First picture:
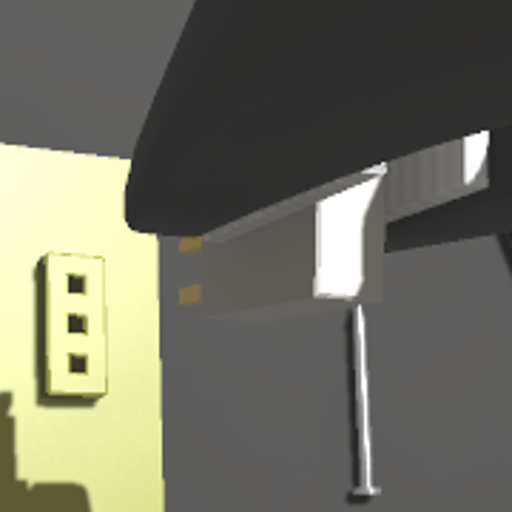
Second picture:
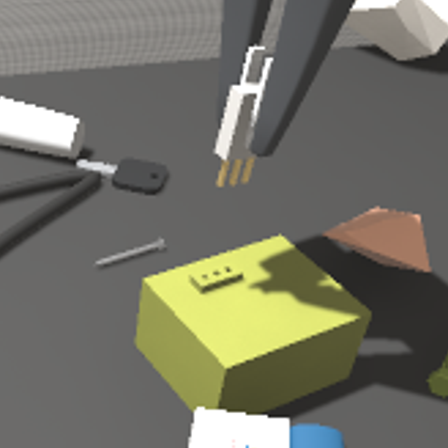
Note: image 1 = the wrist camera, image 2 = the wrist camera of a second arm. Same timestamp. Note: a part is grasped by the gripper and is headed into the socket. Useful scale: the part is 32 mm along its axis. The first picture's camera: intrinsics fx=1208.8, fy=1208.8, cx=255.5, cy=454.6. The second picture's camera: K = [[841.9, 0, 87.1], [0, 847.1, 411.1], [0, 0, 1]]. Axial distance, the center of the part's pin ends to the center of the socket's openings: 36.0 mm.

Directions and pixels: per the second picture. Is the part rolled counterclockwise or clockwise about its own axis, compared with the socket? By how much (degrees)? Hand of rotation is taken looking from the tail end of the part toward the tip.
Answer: 0°
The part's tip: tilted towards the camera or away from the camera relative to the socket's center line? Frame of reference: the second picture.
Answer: Towards
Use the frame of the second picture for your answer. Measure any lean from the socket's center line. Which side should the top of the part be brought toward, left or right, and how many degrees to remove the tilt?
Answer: Left, 4°
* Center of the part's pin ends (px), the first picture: (186, 245)
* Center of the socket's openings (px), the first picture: (77, 324)
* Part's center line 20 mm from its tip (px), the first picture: (281, 215)
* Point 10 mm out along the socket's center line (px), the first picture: (102, 308)
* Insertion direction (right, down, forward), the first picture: [-0.43, 0.09, 0.90]
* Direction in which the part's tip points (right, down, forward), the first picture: [-0.45, -0.02, 0.89]
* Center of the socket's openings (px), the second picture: (217, 272)
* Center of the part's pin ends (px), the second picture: (232, 183)
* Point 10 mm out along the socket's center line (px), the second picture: (221, 249)
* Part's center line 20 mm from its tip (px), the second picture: (248, 124)
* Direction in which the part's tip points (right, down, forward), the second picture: [-0.14, 0.73, 0.67]
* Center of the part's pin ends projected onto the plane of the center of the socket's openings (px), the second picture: (215, 273)
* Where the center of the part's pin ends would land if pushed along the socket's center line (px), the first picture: (77, 316)
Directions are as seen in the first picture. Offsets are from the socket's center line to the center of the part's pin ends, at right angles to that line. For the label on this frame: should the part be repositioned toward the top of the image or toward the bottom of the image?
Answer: Bottom
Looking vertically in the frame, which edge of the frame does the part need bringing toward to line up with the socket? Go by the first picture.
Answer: The bottom edge
